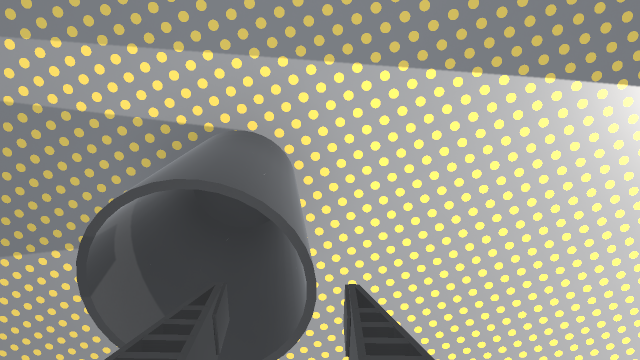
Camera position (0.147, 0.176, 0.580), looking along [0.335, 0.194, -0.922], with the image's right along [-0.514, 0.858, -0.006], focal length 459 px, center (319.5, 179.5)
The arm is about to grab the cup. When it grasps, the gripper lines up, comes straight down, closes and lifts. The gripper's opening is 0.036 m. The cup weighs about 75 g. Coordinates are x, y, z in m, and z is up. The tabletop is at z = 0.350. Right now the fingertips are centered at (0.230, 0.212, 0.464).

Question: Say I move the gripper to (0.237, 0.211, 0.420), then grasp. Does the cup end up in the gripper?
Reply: Yes

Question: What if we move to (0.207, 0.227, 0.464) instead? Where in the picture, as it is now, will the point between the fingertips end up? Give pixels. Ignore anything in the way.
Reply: (365, 268)

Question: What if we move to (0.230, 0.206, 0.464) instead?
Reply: (268, 293)

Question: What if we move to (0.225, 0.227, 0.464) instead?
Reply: (336, 310)

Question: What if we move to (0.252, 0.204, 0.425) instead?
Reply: (248, 269)

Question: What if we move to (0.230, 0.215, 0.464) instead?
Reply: (294, 306)

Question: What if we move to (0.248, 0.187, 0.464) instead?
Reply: (187, 307)
